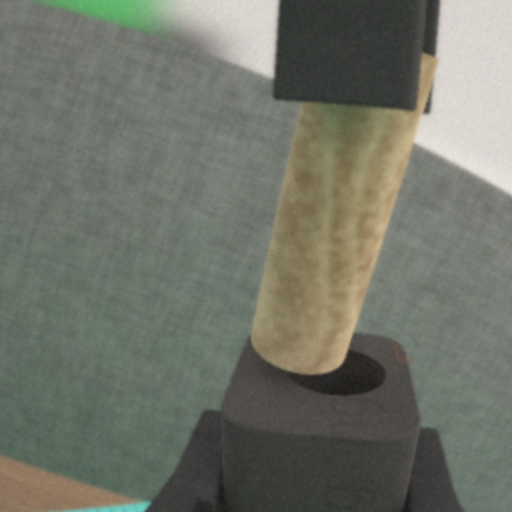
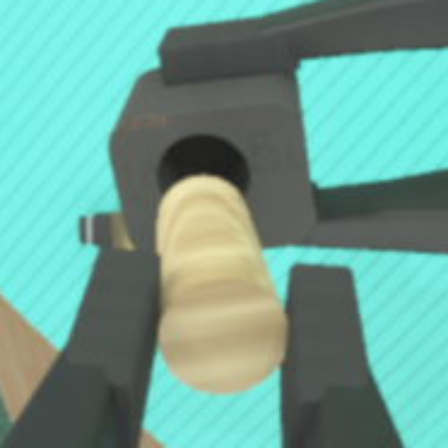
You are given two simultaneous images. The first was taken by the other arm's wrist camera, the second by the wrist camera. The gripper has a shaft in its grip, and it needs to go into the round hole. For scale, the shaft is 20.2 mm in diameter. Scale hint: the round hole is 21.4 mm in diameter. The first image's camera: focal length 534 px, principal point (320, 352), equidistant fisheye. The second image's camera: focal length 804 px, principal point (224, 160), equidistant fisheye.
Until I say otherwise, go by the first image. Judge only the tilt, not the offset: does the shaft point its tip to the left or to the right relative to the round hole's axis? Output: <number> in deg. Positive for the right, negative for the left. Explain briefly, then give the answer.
Tip at (298, 343)
30 mm back along its center line: (333, 211)
If it were straight, that would be at (307, 201)
The difference has a component of 27.5 px to the right
At about 5.36 px/mm, that's 27.5 / 5.36 = 5.1 mm
Its back end leans asin(5.1 / 30) = 10° that way, so its tip points to the left
Answer: -10
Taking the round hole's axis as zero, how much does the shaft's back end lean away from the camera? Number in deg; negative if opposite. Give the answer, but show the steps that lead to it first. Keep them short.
If it were straight, the shaft would be seen about 65° from end-on
It's seen about 56° from end-on
Its back end leans 65 - 56 = 9° nearer to the camera, so its tip points further from the camera
Answer: -9
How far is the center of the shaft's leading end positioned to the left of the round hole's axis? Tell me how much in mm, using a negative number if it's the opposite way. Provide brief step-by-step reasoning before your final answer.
Tip at (298, 343), round hole at (336, 369)
Gap along the axis ≈ 4.9 mm
Pushed straight in, it lands at (297, 364)
Its miss has a component of 39.0 px to the left
Scale that way ≈ 4.69 px/mm
Offset = 39.0 / 4.69 = 8.3 mm
Answer: +8.3
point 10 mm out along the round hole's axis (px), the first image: (340, 326)
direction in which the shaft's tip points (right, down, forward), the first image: [-0.23, 0.79, 0.56]
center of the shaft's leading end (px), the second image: (202, 219)
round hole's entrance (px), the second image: (203, 176)
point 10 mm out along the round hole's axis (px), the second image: (200, 196)
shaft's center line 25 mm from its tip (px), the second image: (209, 257)
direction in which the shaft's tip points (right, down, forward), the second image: [-0.08, -0.23, 0.97]
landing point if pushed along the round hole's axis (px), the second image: (204, 209)
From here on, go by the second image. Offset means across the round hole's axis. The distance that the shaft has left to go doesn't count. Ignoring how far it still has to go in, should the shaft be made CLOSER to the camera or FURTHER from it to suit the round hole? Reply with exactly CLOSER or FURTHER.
CLOSER
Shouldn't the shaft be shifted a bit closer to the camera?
Yes
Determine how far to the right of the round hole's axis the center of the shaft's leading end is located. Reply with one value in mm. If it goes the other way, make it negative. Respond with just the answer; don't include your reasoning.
+1.3
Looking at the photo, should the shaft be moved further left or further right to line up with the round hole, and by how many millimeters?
Further left, 1.3 mm
